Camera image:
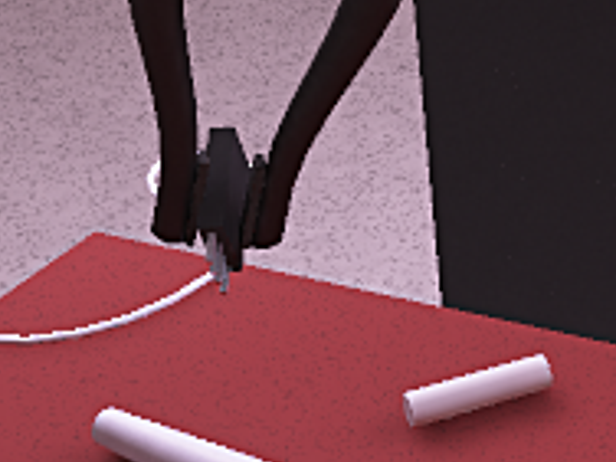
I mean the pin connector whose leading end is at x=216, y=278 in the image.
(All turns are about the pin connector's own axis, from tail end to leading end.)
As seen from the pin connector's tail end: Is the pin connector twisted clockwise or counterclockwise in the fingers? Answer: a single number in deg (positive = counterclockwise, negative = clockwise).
-22
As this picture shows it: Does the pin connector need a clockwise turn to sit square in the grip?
Yes
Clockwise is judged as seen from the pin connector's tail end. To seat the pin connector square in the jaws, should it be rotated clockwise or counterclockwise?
Counterclockwise
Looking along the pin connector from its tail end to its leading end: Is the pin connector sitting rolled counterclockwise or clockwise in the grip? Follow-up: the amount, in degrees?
22° clockwise
